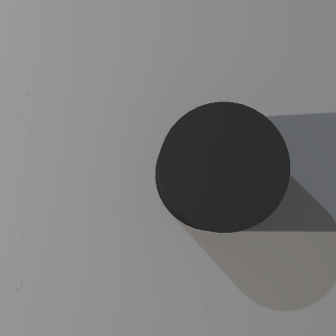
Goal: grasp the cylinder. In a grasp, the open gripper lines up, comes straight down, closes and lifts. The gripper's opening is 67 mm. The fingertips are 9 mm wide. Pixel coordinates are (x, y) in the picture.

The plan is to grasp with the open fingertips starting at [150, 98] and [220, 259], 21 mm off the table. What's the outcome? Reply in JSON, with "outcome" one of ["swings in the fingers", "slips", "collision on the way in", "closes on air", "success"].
{"outcome": "success"}
